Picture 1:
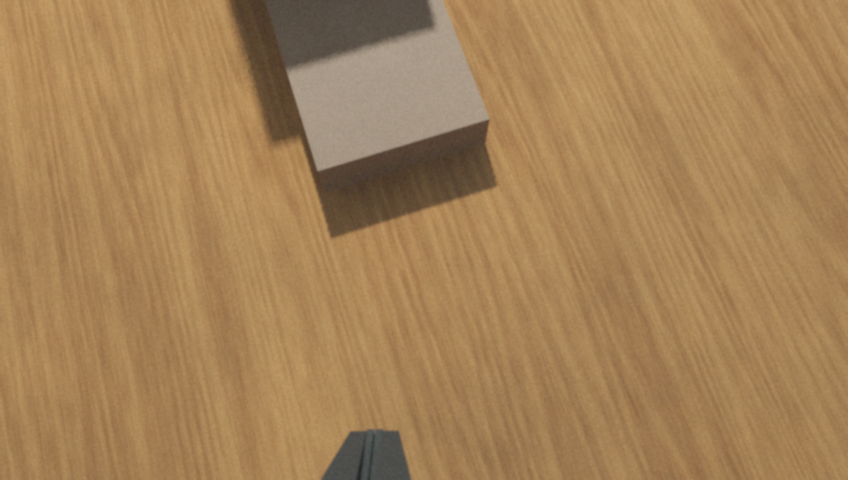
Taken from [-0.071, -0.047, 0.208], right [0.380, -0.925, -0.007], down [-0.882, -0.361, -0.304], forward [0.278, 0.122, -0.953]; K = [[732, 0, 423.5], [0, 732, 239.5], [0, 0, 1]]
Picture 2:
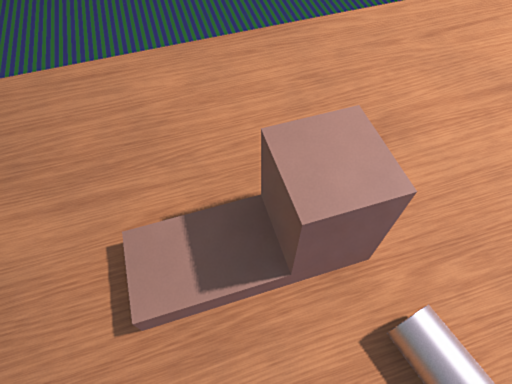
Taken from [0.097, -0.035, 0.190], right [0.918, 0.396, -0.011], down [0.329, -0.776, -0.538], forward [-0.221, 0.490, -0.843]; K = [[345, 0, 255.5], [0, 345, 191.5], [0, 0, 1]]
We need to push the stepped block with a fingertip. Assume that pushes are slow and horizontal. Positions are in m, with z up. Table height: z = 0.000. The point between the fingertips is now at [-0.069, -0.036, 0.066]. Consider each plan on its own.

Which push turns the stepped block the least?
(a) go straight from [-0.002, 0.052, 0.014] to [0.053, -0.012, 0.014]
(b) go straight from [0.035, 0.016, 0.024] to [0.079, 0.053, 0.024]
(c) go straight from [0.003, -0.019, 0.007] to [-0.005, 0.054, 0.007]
(b)

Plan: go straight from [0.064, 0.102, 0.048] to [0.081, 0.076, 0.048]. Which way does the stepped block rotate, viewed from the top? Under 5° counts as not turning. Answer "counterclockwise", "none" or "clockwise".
clockwise

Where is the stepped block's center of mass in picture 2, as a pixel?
[288, 217]

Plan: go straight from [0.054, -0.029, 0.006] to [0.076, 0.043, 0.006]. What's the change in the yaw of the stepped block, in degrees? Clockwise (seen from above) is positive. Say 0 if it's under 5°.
22

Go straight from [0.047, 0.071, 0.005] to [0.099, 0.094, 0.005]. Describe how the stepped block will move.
It slides, and turns clockwise by about 20° (seen from above).

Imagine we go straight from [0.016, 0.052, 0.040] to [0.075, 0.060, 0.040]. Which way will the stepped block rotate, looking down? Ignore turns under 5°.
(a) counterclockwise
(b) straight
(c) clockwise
c

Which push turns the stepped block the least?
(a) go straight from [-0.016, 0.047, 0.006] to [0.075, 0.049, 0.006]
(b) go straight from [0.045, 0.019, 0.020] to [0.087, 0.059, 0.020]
(b)
